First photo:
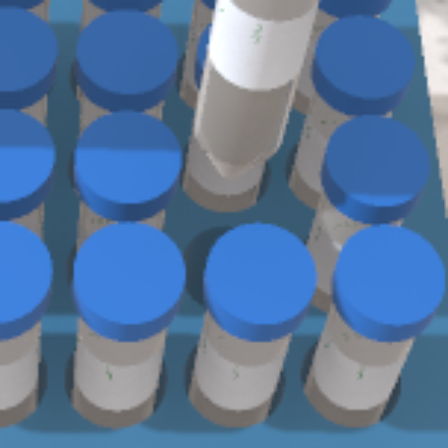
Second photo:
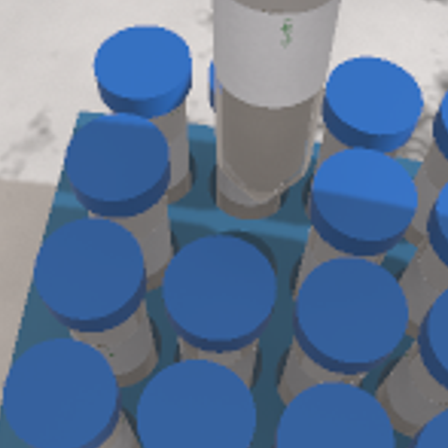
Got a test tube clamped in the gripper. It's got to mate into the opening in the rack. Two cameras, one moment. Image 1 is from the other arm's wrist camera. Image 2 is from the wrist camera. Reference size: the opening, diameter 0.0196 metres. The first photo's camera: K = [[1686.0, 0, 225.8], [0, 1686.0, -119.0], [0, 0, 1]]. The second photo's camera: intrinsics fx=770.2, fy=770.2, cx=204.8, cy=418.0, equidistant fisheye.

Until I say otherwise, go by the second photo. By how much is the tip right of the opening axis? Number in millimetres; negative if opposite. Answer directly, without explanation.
3.9

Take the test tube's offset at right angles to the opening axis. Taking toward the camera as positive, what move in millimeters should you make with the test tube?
-1.0 mm

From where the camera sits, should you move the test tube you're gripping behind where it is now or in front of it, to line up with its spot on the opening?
Behind
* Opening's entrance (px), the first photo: (229, 269)
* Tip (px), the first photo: (229, 169)
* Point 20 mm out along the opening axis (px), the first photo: (240, 220)
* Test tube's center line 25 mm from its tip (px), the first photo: (246, 93)
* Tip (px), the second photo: (260, 192)
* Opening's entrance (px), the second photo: (234, 268)
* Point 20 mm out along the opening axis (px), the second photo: (236, 229)
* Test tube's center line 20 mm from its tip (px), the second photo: (265, 132)
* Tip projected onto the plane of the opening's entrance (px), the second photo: (250, 273)
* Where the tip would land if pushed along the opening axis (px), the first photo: (209, 266)
